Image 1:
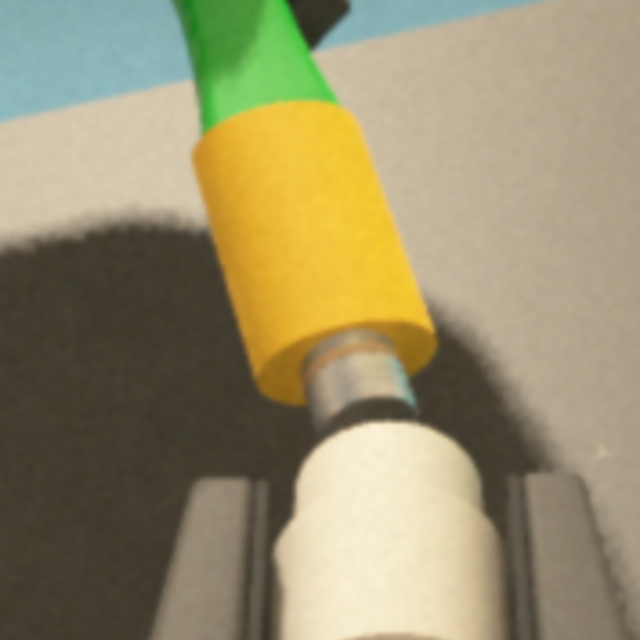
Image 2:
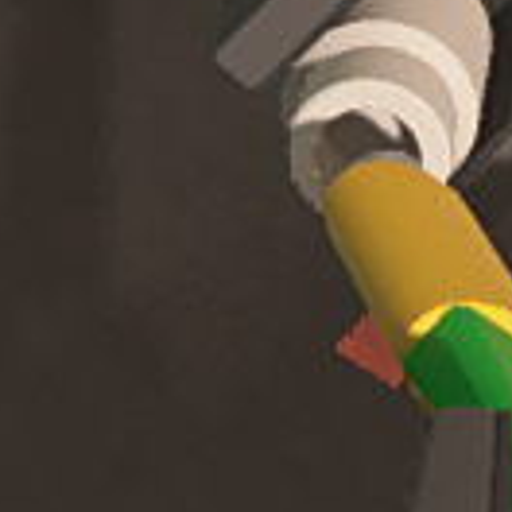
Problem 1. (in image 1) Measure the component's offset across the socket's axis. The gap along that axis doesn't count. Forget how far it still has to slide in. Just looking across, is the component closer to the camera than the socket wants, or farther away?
closer
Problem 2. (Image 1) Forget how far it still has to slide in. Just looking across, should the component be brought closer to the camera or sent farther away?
farther away
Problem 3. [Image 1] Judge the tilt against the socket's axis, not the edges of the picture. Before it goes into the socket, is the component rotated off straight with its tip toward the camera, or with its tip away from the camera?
It's rotated with its tip away from the camera.
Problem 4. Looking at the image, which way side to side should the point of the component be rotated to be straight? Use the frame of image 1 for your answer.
Left
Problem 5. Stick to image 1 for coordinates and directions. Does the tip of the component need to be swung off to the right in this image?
No.
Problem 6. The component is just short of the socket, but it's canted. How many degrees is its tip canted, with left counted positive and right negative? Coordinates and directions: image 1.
-15°
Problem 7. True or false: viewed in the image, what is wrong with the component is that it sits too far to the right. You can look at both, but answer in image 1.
False
